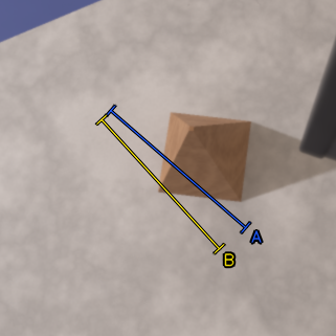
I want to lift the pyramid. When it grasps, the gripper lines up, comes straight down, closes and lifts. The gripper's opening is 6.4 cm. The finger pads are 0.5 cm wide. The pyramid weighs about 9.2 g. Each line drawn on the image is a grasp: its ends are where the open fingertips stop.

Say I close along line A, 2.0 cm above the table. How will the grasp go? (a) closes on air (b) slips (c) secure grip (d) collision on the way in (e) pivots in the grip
b
